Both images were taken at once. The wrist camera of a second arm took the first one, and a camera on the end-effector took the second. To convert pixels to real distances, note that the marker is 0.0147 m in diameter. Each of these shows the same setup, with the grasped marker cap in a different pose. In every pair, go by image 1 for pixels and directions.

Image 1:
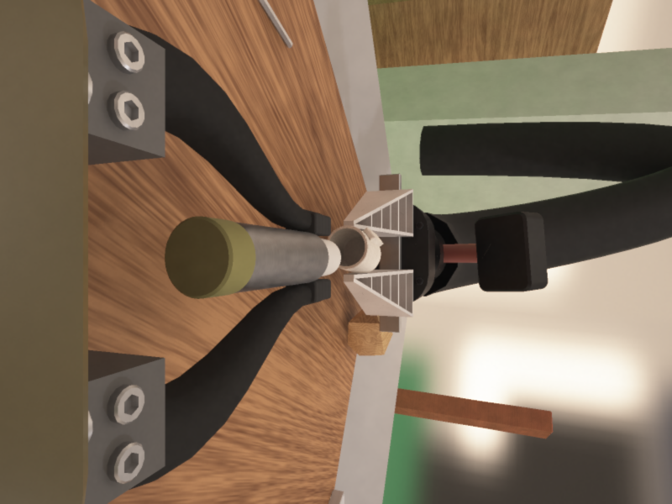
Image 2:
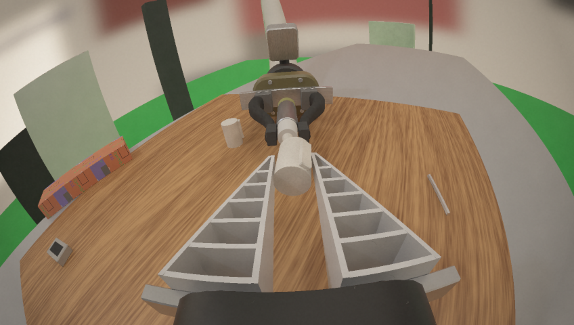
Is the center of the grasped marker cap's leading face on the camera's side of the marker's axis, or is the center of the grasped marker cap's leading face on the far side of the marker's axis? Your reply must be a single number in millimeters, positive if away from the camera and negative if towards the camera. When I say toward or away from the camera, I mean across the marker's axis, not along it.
-1.6
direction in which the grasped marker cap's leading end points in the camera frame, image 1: [-0.28, -0.10, -0.95]

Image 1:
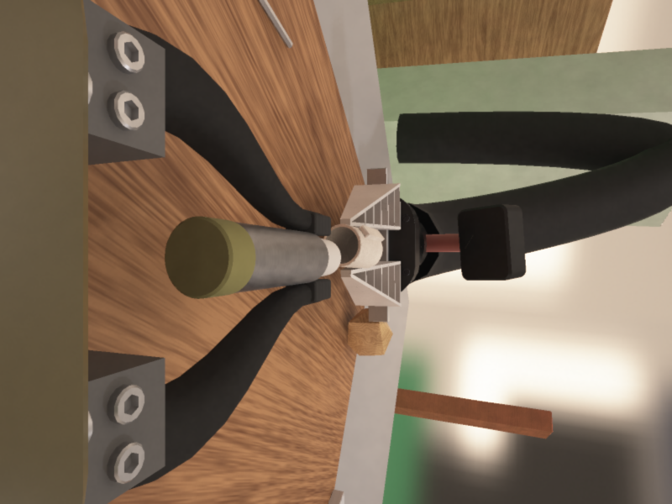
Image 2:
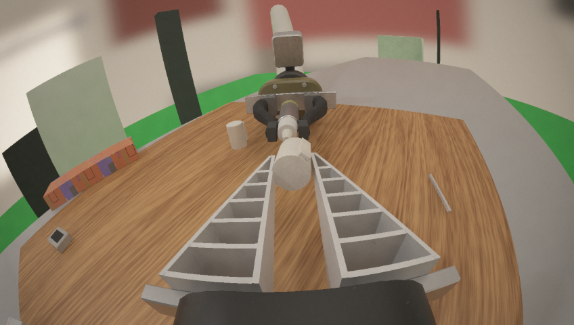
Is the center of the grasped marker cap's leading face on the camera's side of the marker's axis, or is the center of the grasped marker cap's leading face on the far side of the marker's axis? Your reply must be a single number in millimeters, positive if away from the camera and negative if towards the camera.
2.4
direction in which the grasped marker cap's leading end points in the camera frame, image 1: [-0.42, -0.05, -0.91]

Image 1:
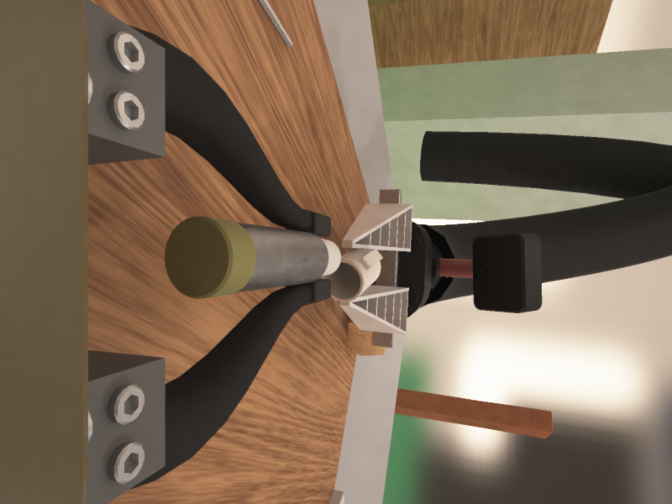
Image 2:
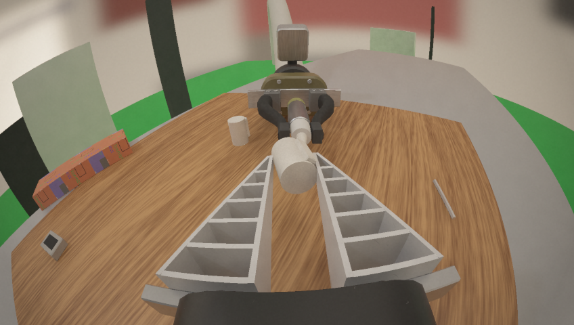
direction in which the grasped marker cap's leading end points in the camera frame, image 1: [-0.34, 0.20, -0.92]
